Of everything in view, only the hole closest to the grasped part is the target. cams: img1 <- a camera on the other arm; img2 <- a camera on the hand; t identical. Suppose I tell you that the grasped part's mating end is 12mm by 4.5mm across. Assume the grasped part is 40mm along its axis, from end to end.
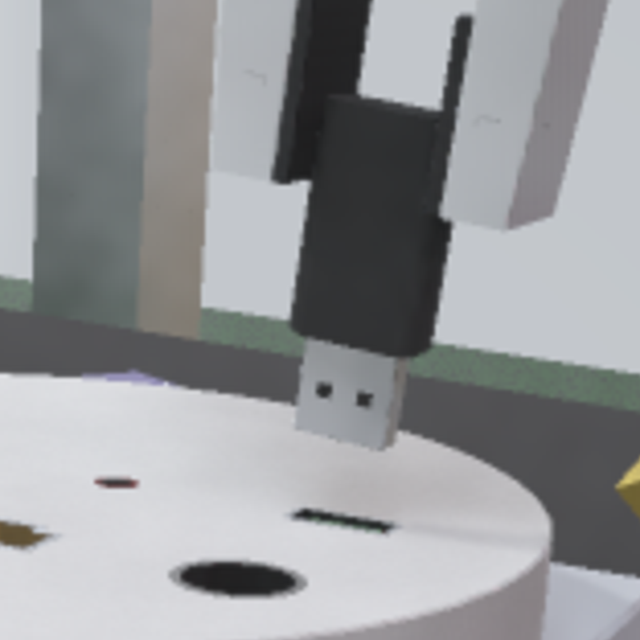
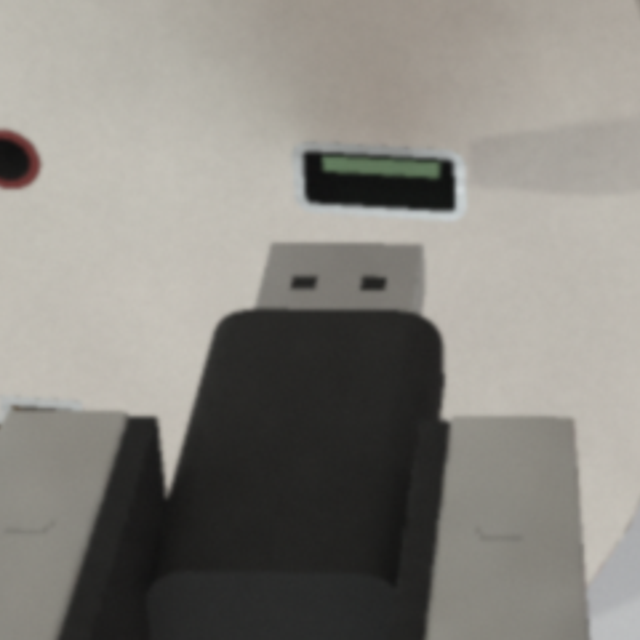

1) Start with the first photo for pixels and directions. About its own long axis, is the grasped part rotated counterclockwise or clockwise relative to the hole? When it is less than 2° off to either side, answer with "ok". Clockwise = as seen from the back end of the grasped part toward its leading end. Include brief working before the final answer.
Across its leading end, its midline runs from (299, 426) to (388, 448)
Matched to the hole, that would run from (299, 426) to (388, 448)
So it's rolled about 0°
=> ok

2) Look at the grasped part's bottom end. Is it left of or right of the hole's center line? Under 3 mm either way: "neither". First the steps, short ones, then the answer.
Leading end at (343, 437), hole at (343, 521)
Gap along the axis ≈ 10.8 mm
Pushed straight in, it lands at (337, 522)
Its miss has a component of 6.0 px left
Scale that way ≈ 8.06 px/mm
Offset = 6.0 / 8.06 = 0.7 mm
=> neither

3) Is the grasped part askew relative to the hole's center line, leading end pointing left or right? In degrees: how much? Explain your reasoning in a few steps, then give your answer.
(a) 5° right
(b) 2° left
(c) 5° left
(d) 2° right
Leading end at (343, 437)
30 mm back along its center line: (383, 192)
If it were straight, that would be at (362, 189)
The difference has a component of 20.9 px right
At about 8.47 px/mm, that's 20.9 / 8.47 = 2.5 mm
Its back end leans asin(2.5 / 30) = 5° that way, so its leading end points left
=> c

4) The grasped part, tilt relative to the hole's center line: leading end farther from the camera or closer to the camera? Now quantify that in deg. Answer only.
farther, 2°

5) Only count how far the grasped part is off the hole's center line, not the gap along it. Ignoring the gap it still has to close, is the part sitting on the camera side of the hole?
Yes

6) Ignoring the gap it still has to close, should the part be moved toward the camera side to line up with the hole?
No

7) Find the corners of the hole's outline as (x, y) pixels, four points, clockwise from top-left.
(288, 517), (304, 509), (398, 524), (383, 533)

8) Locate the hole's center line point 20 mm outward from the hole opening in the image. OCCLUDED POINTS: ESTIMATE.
(355, 361)

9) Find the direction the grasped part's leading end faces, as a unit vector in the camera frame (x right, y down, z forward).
[-0.13, 0.92, 0.36]

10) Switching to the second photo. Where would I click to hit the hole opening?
(379, 181)

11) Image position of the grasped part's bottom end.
(348, 265)

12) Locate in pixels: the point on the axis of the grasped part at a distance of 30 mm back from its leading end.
(297, 520)

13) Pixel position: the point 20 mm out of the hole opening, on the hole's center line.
(328, 323)

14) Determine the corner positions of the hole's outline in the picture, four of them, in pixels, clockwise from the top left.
(301, 149), (454, 158), (456, 212), (305, 203)

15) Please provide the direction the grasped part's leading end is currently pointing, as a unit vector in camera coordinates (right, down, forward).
[0.02, -0.48, 0.88]

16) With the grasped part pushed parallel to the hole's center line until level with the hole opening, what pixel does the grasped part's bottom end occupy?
(375, 191)

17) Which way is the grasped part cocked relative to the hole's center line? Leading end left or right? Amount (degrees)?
left, 5°

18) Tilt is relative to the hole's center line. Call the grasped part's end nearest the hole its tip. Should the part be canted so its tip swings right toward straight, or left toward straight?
Right

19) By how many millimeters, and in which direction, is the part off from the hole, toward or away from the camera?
1.1 mm away from the camera

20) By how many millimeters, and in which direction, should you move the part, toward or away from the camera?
1.1 mm toward the camera
